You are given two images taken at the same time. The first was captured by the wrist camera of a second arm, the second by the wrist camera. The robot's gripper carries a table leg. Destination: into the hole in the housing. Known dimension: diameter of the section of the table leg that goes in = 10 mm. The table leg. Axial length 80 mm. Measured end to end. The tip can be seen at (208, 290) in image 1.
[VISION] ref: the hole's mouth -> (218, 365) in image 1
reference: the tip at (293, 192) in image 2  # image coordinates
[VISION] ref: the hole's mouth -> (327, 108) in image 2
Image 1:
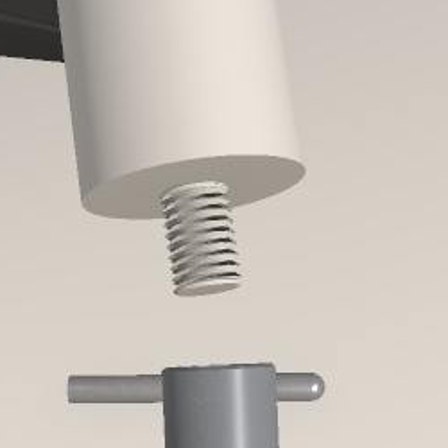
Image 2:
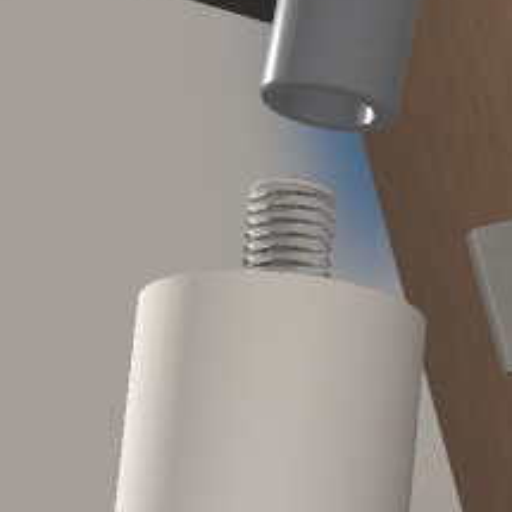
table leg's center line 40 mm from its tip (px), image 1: (168, 18)
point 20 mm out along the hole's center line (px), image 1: (211, 224)
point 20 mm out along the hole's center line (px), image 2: (294, 276)
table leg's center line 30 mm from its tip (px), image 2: (267, 452)
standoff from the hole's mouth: 1.06 cm
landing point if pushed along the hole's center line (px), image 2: (311, 102)
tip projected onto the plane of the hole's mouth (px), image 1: (211, 366)

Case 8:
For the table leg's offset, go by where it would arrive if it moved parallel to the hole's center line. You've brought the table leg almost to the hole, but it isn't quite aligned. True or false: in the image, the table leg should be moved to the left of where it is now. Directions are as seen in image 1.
False

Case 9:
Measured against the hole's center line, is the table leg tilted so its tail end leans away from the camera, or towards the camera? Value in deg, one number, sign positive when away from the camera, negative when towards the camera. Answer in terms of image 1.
+5.2

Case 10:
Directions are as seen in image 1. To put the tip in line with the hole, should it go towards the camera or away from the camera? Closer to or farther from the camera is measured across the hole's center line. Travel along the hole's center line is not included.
away

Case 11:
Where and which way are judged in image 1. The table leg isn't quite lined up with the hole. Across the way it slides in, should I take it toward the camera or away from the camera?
away
